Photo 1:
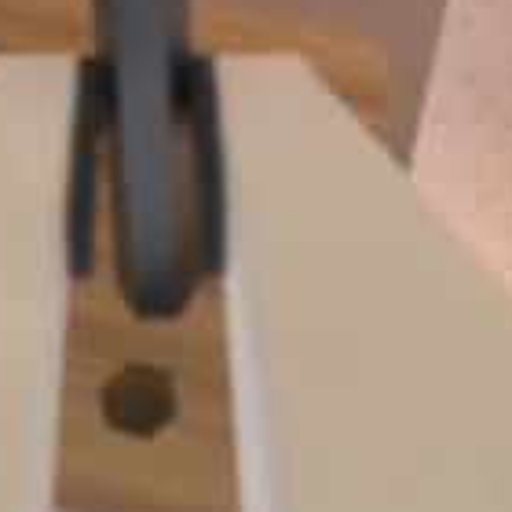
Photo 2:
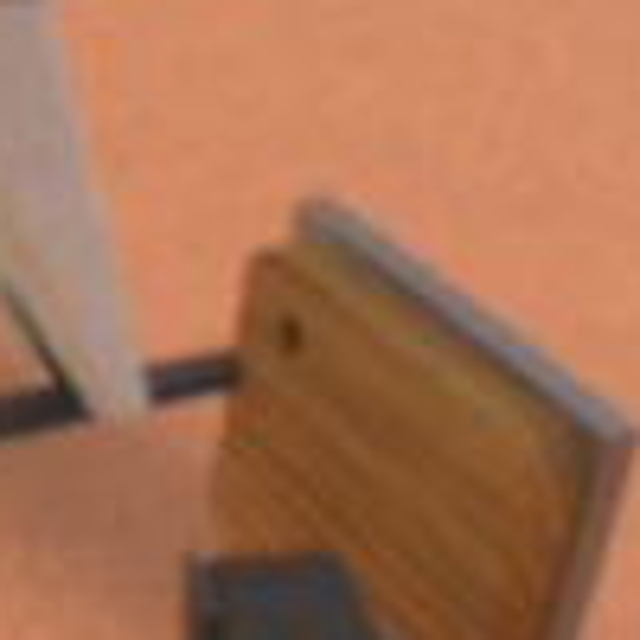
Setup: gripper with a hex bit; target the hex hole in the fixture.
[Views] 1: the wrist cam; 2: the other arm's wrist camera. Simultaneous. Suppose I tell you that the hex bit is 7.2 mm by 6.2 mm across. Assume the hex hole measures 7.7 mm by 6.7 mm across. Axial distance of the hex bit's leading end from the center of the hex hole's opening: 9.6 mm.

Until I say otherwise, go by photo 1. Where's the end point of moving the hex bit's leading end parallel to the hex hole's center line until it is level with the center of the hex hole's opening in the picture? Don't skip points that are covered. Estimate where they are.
(159, 354)
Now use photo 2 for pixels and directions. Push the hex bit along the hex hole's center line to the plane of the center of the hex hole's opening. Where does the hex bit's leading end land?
(284, 357)
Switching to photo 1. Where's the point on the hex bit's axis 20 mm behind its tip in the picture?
(148, 139)
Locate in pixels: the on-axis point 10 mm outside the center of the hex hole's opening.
(136, 333)
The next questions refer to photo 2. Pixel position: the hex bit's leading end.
(234, 367)
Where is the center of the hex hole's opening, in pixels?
(290, 333)
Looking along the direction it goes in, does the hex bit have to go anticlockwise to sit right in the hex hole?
No
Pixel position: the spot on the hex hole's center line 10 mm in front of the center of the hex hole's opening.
(237, 343)
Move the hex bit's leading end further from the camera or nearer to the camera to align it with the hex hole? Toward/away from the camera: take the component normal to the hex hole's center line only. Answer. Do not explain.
nearer
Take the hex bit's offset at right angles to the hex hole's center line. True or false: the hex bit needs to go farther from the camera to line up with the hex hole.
False
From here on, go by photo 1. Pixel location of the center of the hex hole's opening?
(139, 399)
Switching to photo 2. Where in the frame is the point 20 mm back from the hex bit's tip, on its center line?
(124, 390)
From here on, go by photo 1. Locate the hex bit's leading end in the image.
(158, 291)
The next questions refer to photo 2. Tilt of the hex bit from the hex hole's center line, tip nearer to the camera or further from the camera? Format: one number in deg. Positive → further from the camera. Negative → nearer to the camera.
1.2
